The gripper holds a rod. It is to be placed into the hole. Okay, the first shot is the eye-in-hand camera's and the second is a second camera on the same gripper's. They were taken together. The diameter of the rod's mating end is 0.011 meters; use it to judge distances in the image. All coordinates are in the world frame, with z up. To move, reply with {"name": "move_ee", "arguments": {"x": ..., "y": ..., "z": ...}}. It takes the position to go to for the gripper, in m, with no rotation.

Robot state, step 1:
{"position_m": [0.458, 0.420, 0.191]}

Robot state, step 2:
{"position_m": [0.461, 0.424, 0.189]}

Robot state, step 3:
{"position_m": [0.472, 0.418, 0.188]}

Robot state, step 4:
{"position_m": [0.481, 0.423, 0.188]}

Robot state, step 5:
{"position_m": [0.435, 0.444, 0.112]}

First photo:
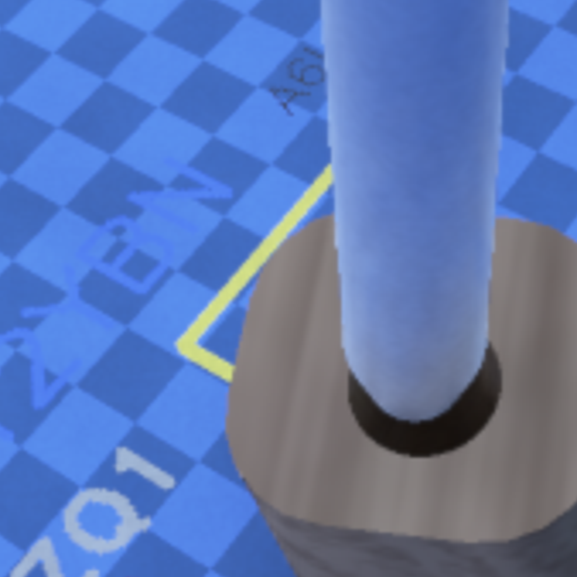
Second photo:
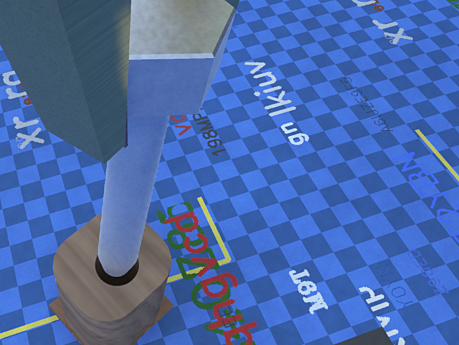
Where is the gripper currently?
[0.435, 0.444, 0.112]
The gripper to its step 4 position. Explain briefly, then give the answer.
Now at [0.435, 0.444, 0.112]
Move by [0.046, -0.021, 0.076]
x: 0.435 + 0.046 = 0.481
y: 0.444 - 0.021 = 0.423
z: 0.112 + 0.076 = 0.188
Final answer: {"name": "move_ee", "arguments": {"x": 0.481, "y": 0.423, "z": 0.188}}
